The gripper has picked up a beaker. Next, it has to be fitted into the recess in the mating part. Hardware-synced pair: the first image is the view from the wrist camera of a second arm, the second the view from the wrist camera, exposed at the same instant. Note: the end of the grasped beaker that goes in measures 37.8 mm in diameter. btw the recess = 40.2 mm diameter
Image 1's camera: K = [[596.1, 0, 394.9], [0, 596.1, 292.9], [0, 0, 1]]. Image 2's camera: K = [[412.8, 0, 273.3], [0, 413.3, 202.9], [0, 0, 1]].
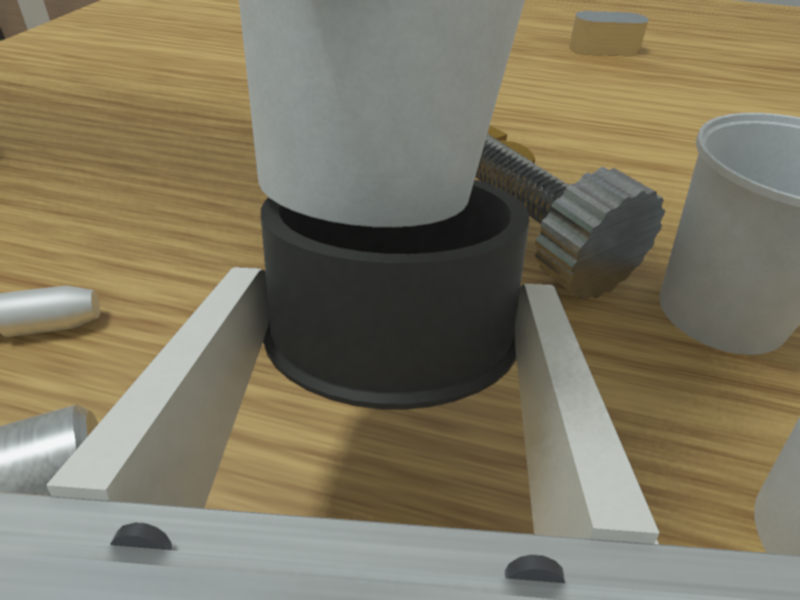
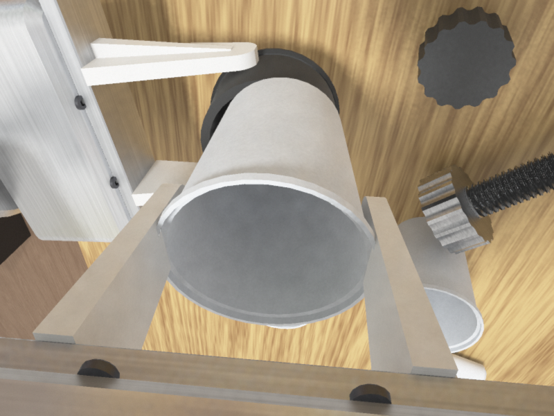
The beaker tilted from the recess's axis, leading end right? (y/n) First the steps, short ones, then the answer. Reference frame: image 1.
Leading end at (365,184)
20 mm back along its center line: (375,68)
If it were straight, that would be at (365,67)
The difference has a component of 10.0 px right
At about 6.05 px/mm, that's 10.0 / 6.05 = 1.7 mm
Its rear end leans asin(1.7 / 20) = 5° that way, so its leading end points left
Answer: no
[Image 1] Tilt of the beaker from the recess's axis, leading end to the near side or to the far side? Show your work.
If it were straight, the beaker would be seen about 72° from end-on
It's seen about 71° from end-on
Its rear end leans 72 - 71 = 1° to the near side, so its leading end points to the far side
Answer: far side
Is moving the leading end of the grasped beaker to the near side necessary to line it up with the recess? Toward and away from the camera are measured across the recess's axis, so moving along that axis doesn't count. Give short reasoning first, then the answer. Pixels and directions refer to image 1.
Image 1: leading end at (365,184), recess at (395,206)
Image 2: leading end at (282,132), recess at (268,146)
Let g be the gap along the axis, d the offset away from image 1's camera, and s the offset to the right in image 1
s ≈ -5.4 mm
In image 1 it looks 3.9 mm out along the axis: 0.94 g + 0.34 d + 0.01 s = 3.9
In image 2 it looks 3.5 mm across the axis (right is positive): 0.93 d + 0.36 s = 3.5
Solving: g = 2.1 mm, d = 5.9 mm
Answer: yes
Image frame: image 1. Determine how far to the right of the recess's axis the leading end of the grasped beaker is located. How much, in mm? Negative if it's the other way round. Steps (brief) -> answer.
Leading end at (365,184), recess at (395,206)
Gap along the axis ≈ 2.1 mm
Pushed straight in, it lands at (365,195)
Its miss has a component of 30.4 px left
Scale that way ≈ 5.59 px/mm
Offset = 30.4 / 5.59 = 5.4 mm
Answer: -5.4
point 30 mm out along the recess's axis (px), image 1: (400,17)
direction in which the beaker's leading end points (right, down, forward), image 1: [-0.11, 0.86, 0.49]
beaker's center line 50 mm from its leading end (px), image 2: (266,251)
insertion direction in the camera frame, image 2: [0.08, -0.62, 0.78]
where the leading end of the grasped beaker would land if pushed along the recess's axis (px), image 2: (282,129)
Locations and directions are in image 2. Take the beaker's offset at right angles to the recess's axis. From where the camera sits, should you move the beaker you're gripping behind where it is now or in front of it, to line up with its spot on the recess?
Behind
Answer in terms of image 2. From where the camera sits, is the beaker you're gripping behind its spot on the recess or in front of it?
In front
